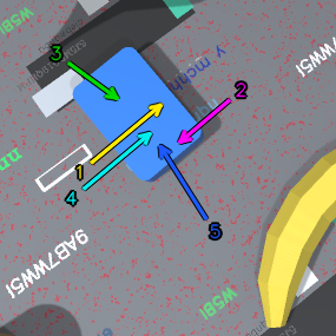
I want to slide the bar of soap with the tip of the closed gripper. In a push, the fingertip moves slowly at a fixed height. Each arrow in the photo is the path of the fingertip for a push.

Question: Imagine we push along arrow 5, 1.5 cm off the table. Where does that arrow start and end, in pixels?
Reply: From (205, 218) to (160, 146)

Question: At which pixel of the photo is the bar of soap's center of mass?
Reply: (139, 114)

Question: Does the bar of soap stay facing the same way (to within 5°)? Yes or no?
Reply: Yes
